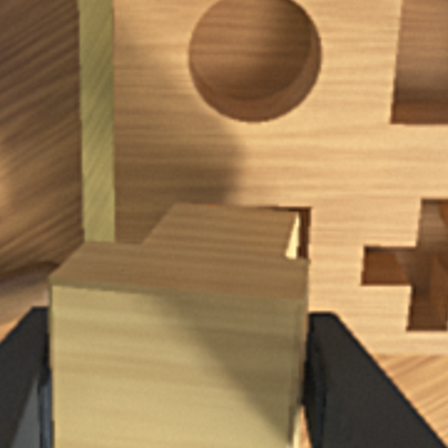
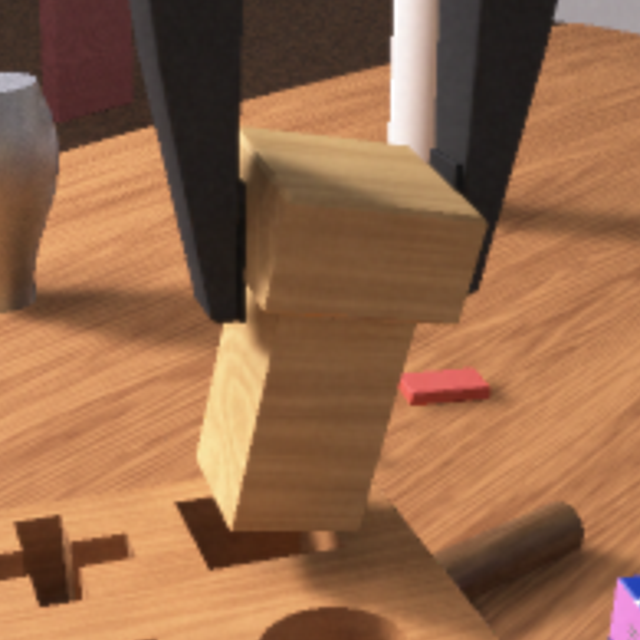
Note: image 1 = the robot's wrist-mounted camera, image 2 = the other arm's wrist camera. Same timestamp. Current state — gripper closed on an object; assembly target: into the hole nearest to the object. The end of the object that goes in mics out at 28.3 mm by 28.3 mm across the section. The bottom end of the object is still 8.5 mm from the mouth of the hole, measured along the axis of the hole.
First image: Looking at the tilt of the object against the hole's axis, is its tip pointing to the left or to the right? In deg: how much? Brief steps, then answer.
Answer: Tip at x=234, y=266
50 mm back along its center line: x=195, y=350
If it were straight, that would be at x=245, y=378
The difference has a component of 45.9 px to the left
At about 5.5 px/mm, that's 45.9 / 5.5 = 8.3 mm
Its rear end leans asin(8.3 / 50) = 10° that way, so its tip points to the right
Final answer: 10 degrees right
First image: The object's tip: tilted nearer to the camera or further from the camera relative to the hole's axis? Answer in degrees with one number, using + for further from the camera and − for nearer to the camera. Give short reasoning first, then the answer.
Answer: Tip at x=234, y=266
50 mm back along its center line: x=195, y=350
If it were straight, that would be at x=245, y=378
The difference has a component of 29.6 px nearer to the camera
At about 4.82 px/mm, that's 29.6 / 4.82 = 6.1 mm
Its rear end leans asin(6.1 / 50) = 7° that way, so its tip points further from the camera
Final answer: 7
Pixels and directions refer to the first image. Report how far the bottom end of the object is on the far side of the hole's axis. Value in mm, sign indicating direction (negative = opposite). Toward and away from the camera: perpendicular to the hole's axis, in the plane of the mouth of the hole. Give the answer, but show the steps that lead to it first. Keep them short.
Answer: The first image: tip at x=234, y=266, hole at x=245, y=263
The second image: tip at x=275, y=493, hole at x=257, y=523
Let g be the gap along the axis, d the offset away from the first image's camera, and s the offset to the right in the first image
s ≈ -2.8 mm
In the first image it looks 0.2 mm out along the axis: 0.41 g + 0.91 d + 0.01 s = 0.2
In the second image it looks 6.4 mm out along the axis: 0.86 g + 0.46 d - 0.21 s = 6.4
Solving: g = 8.7 mm, d = -3.7 mm
Final answer: -3.7
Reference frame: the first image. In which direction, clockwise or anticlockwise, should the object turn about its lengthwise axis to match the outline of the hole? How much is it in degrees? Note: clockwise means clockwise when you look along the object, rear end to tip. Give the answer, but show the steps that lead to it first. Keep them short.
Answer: Across its tip, its midline runs from x=174, y=260 to x=295, y=271
Matched to the hole, that would run from x=174, y=260 to x=295, y=271
So it's rolled about 0°
Final answer: 0 degrees
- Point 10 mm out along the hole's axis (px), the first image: x=247, y=281
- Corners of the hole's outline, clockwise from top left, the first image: x=184, y=204, x=311, y=206, x=303, y=320, x=182, y=317
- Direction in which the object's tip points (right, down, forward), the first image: [0.17, -0.27, 0.95]
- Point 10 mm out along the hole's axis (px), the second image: x=256, y=483
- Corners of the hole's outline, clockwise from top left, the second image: x=174, y=502, x=300, y=482, x=345, y=546, x=209, y=570
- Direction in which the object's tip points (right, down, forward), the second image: [-0.25, 0.82, 0.52]
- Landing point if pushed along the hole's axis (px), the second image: x=276, y=528
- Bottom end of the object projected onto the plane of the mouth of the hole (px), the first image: x=232, y=251
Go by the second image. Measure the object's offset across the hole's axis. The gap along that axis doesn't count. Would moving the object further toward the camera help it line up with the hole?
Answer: No
